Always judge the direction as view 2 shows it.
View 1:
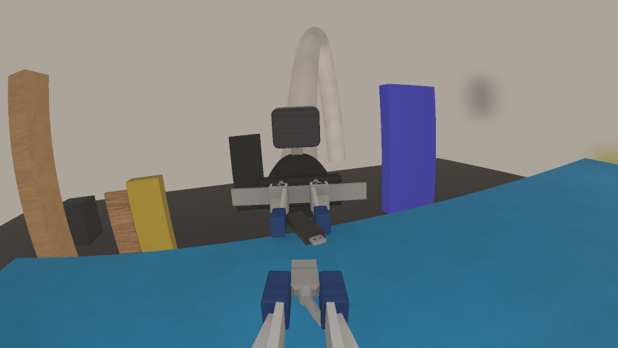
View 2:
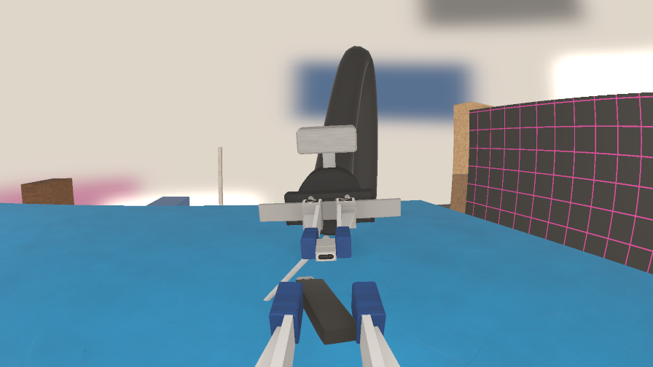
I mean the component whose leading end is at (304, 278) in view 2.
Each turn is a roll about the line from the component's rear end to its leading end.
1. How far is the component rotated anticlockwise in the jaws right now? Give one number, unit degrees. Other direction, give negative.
-6
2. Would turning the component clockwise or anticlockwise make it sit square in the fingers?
anticlockwise
